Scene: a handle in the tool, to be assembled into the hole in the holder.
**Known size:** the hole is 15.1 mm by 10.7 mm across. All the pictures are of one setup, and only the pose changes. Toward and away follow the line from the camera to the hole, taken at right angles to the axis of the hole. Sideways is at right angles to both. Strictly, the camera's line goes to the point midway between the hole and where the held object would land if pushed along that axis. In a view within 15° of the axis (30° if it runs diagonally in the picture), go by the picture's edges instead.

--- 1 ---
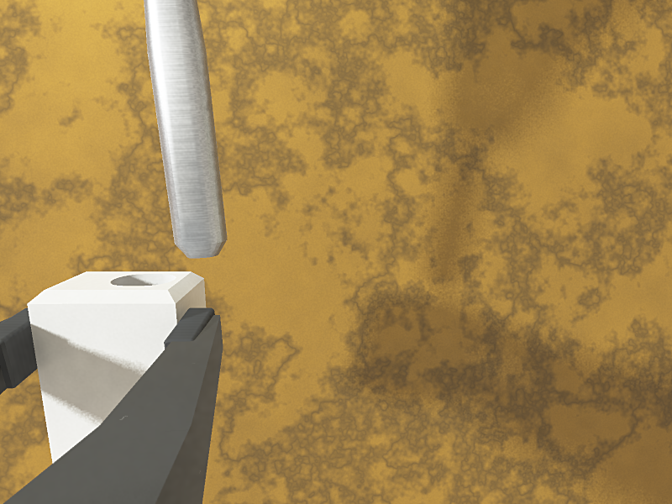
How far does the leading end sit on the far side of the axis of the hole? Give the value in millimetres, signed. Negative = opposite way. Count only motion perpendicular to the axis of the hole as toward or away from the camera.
7.0
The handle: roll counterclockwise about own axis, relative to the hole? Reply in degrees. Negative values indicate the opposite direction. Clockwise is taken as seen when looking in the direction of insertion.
3
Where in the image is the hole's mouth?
(143, 279)
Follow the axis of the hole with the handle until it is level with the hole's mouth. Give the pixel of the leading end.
(204, 267)
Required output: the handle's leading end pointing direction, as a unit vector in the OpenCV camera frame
[0.05, 0.97, 0.23]

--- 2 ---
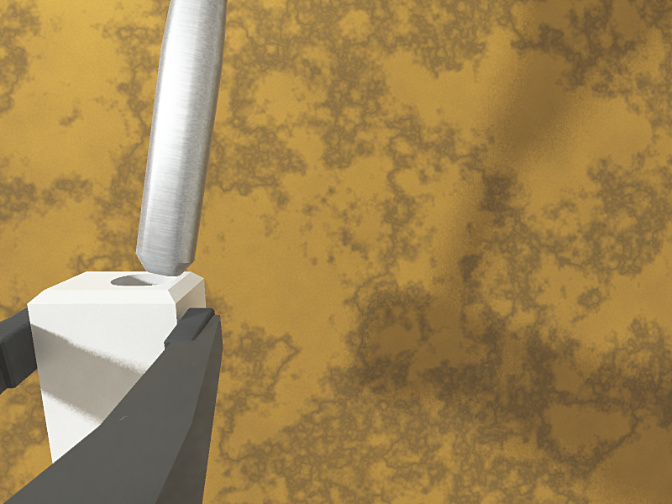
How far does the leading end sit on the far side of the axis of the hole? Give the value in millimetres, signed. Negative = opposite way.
-2.3
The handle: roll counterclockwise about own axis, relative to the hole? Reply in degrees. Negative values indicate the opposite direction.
-5
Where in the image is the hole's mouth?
(143, 279)
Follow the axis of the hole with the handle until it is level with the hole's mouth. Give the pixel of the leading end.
(164, 279)
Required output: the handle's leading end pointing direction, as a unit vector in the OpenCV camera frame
[-0.19, 0.97, 0.14]

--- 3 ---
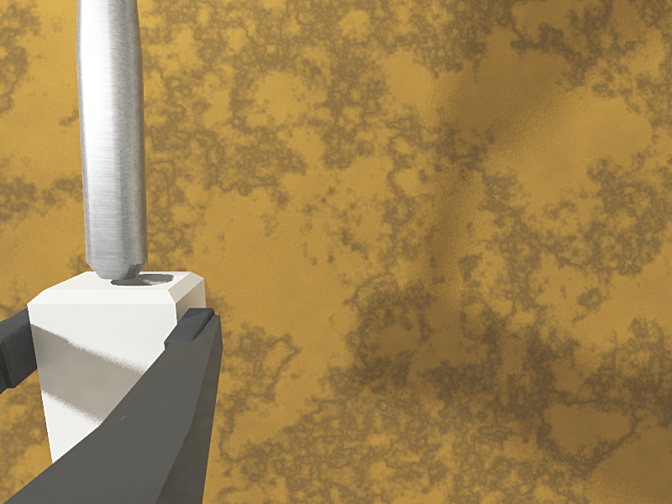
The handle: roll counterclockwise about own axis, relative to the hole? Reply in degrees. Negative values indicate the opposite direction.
-2
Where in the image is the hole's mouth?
(143, 279)
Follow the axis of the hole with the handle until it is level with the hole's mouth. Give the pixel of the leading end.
(118, 280)
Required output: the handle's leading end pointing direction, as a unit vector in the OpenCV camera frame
[-0.05, 0.99, 0.15]
